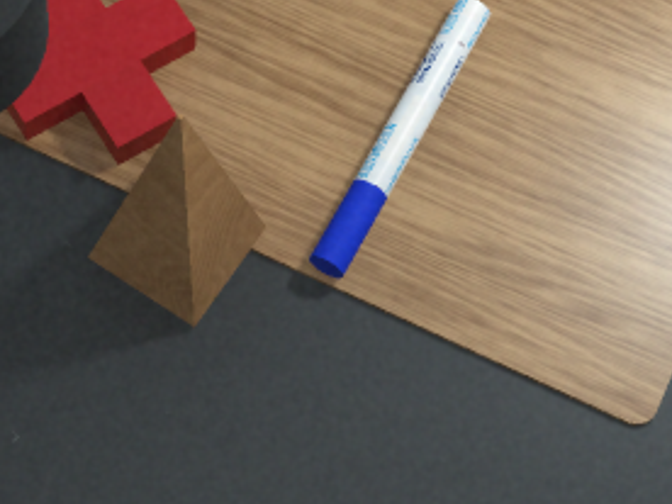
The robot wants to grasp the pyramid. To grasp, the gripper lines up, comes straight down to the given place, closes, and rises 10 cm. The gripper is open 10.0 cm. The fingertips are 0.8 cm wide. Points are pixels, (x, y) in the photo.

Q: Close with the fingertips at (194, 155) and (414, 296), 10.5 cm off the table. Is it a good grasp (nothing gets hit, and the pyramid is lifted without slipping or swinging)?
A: No
